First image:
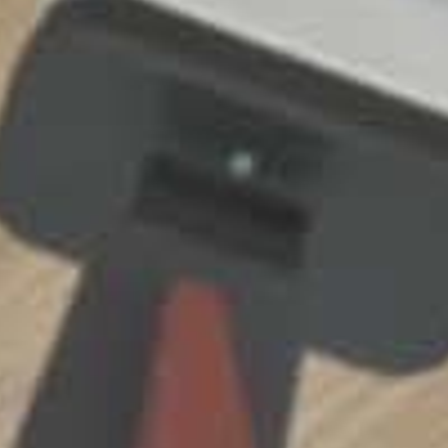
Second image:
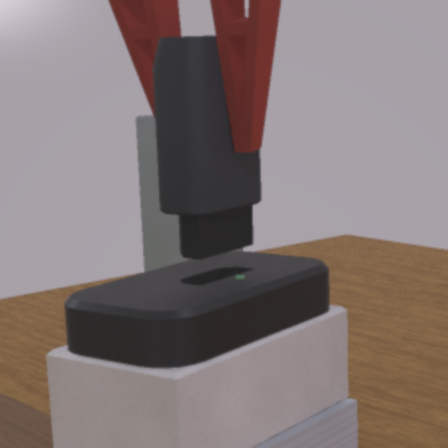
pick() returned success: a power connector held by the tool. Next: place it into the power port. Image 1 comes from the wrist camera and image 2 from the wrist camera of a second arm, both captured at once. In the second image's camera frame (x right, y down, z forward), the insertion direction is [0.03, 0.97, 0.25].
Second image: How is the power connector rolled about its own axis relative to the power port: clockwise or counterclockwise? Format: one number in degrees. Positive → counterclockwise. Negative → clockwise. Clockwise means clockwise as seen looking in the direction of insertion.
0
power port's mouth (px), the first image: (222, 207)
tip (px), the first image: (213, 235)
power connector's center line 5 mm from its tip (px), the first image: (204, 263)
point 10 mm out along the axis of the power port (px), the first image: (206, 262)
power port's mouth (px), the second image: (214, 275)
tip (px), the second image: (213, 250)
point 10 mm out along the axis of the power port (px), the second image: (212, 229)
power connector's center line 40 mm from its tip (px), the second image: (205, 57)
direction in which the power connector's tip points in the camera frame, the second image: [0.03, 0.97, 0.25]
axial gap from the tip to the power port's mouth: 5 mm
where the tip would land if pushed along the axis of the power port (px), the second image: (214, 275)
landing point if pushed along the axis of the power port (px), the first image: (221, 207)
